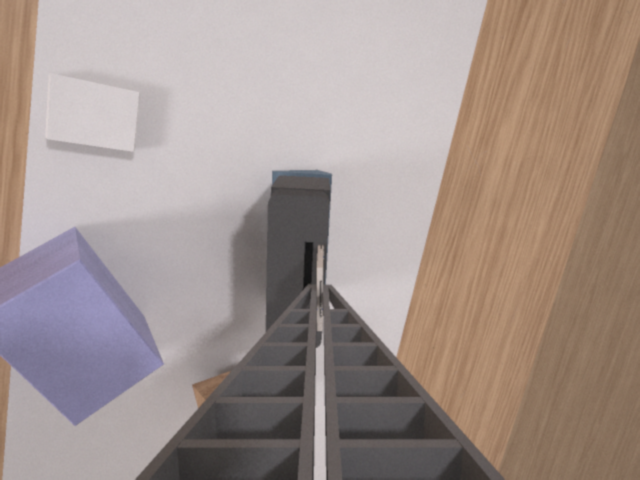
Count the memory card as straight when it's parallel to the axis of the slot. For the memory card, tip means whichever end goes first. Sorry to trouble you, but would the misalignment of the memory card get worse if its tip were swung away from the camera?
Yes

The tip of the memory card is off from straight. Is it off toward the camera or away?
away

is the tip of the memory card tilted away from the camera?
yes

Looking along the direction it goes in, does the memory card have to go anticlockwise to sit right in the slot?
No

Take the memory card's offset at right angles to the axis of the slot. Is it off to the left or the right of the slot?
right
